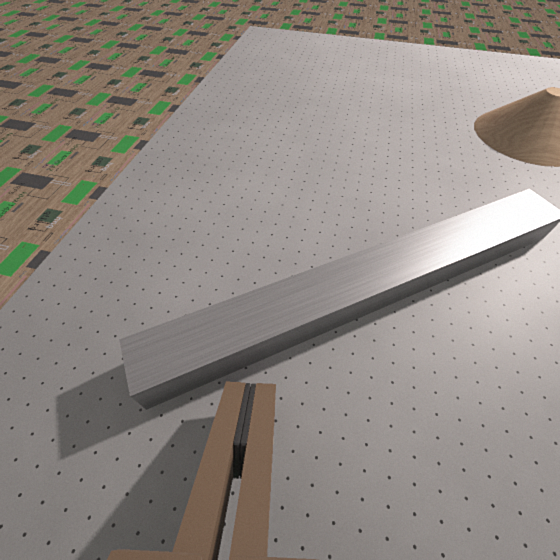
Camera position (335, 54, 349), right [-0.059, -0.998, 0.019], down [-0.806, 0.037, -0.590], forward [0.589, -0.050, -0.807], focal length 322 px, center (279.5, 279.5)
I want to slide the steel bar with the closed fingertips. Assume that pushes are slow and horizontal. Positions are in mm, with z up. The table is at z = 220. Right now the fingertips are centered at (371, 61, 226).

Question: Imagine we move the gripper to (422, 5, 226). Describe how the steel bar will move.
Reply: It slides, and turns clockwise by about 10° (seen from above).
